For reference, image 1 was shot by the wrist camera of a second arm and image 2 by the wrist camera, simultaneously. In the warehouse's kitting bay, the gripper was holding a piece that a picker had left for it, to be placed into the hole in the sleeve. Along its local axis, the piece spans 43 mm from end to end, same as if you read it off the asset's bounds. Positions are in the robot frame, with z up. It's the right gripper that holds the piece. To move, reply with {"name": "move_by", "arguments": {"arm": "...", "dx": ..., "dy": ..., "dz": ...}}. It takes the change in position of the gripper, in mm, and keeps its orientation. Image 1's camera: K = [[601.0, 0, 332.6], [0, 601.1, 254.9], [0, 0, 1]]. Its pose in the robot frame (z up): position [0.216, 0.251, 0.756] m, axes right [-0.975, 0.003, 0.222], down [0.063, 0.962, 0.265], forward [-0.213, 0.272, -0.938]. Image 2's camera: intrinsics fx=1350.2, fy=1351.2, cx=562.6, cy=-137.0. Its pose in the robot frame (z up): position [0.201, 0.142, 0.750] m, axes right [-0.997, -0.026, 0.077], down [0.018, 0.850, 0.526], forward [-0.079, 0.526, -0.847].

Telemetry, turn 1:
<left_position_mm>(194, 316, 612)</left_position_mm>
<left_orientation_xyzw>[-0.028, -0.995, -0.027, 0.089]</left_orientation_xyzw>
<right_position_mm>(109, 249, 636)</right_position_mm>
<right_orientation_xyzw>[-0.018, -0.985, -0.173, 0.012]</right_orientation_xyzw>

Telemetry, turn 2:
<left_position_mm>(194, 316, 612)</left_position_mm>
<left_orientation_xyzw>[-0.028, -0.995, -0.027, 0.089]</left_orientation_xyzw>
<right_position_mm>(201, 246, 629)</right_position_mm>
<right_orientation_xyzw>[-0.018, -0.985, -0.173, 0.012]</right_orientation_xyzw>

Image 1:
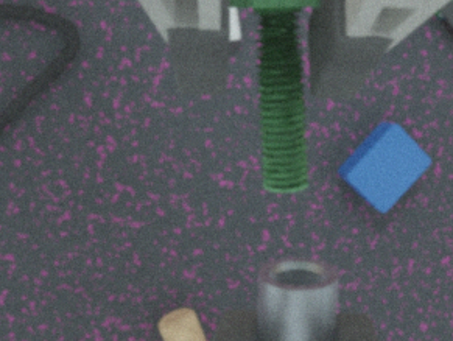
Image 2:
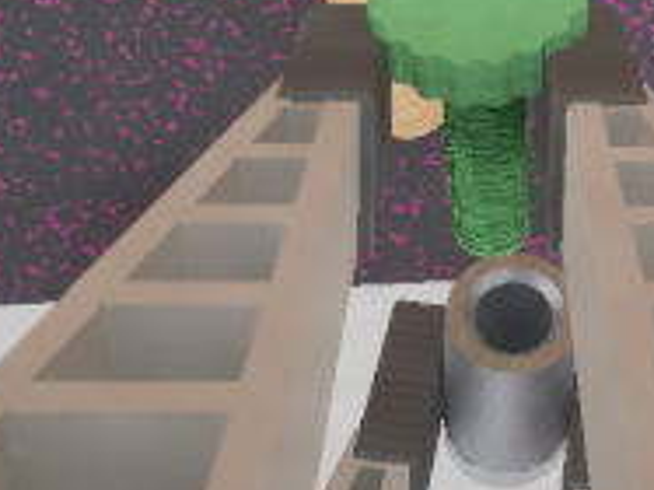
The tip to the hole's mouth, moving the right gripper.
{"name": "move_by", "arguments": {"arm": "right", "dx": -3, "dy": 21, "dz": -4}}
